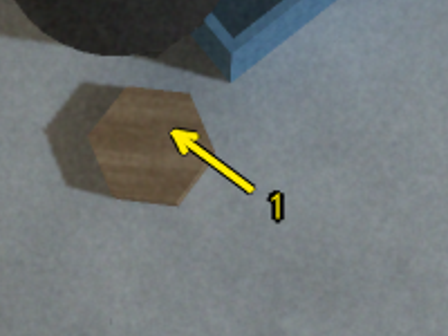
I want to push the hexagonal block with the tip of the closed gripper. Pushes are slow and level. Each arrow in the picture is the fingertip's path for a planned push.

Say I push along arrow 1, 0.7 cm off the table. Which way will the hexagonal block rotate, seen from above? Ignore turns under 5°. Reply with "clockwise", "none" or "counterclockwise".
counterclockwise
